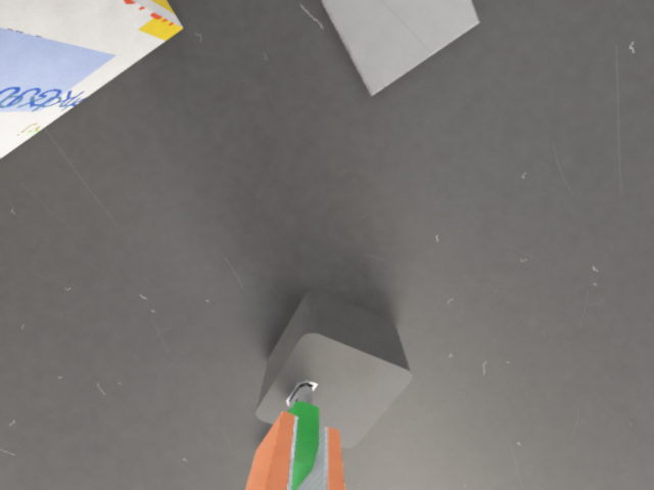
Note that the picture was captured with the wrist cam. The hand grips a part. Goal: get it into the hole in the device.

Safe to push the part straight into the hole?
Yes. It's lined up and straight, so slide it straight in.
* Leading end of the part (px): (299, 397)
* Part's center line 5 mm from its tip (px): (298, 409)
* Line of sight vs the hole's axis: 50.2 deg
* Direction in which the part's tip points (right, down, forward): [0.00, -0.42, 0.91]
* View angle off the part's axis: 50.9 deg
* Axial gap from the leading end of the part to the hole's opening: 1.0 mm
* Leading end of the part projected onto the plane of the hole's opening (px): (299, 395)
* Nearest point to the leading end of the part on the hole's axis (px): (299, 397)
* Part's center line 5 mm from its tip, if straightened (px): (298, 409)
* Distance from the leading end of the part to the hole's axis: 0.2 mm
